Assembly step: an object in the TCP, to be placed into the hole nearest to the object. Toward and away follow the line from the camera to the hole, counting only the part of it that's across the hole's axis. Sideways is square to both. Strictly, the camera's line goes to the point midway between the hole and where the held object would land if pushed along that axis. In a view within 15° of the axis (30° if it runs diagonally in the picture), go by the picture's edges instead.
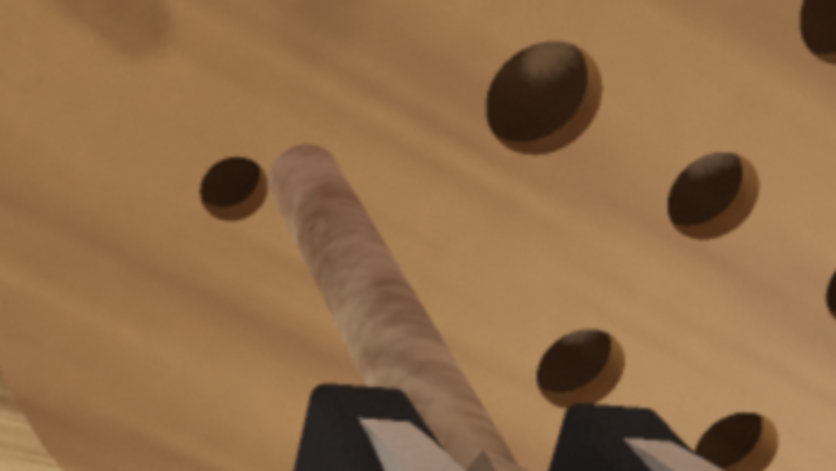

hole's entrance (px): (234, 189)
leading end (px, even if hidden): (302, 175)
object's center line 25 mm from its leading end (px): (360, 282)
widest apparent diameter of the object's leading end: 59 px
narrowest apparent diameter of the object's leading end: 52 px
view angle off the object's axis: 27 degrees
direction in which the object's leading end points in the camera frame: [-0.07, -0.48, 0.87]
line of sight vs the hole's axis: 25 degrees
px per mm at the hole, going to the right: 9.0
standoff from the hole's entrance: 12.7 mm
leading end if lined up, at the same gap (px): (258, 233)
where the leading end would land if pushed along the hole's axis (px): (274, 133)

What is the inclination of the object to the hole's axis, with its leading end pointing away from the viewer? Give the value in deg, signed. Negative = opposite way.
-1

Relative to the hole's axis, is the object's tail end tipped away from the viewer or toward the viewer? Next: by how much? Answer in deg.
away, 1 degree

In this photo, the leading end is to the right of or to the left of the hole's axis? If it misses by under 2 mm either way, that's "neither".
right

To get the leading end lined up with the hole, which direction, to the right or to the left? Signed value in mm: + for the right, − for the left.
-7.0

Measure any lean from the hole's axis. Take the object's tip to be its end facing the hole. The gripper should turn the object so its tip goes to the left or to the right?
So the tip goes to the left.

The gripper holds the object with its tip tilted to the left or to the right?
The tip is tilted to the right.

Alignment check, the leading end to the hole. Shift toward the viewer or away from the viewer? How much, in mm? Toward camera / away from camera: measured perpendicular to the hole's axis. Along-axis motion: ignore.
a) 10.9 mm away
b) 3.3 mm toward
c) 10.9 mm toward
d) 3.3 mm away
d

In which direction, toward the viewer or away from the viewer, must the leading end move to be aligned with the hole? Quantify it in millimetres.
away, 3.3 mm
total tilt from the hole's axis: 2 degrees
